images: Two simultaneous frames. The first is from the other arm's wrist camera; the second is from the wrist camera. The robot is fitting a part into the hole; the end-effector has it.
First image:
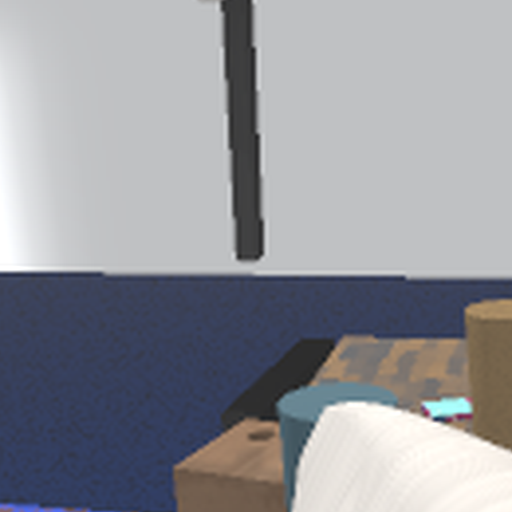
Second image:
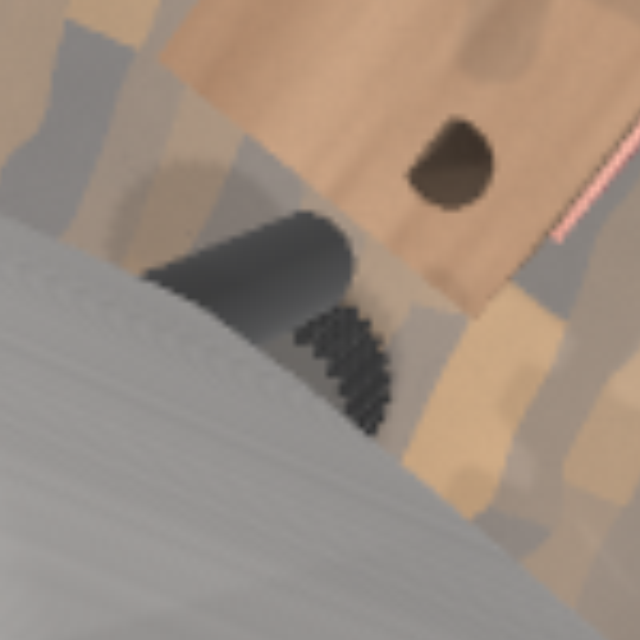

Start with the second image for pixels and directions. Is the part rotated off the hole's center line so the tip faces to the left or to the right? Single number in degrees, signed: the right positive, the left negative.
1

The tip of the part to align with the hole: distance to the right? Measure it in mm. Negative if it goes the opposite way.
0

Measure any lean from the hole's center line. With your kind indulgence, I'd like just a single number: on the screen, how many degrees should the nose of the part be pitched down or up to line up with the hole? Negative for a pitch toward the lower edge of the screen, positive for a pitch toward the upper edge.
+4°

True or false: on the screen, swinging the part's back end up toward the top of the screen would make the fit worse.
True

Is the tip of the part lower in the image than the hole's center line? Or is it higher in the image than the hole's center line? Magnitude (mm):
0 mm

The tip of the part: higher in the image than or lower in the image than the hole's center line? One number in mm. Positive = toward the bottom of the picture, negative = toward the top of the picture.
0

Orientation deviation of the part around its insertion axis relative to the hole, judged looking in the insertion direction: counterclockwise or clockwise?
counterclockwise
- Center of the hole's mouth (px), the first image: (263, 435)
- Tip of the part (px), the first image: (251, 258)
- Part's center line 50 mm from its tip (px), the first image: (239, 17)
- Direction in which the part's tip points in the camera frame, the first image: [0.03, 0.90, 0.44]
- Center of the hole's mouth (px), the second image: (447, 162)
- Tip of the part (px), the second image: (304, 263)
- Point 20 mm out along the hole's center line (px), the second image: (389, 208)
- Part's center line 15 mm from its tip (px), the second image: (232, 296)
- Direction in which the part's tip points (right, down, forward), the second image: [0.45, -0.06, 0.89]
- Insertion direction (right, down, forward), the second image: [0.44, -0.13, 0.89]
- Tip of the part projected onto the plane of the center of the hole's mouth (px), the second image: (444, 156)
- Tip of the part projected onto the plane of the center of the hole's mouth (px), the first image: (265, 436)

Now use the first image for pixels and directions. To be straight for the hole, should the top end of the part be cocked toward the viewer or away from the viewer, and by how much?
Away from the viewer, 4°

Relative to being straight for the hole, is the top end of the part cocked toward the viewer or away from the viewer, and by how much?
Toward the viewer, 4°
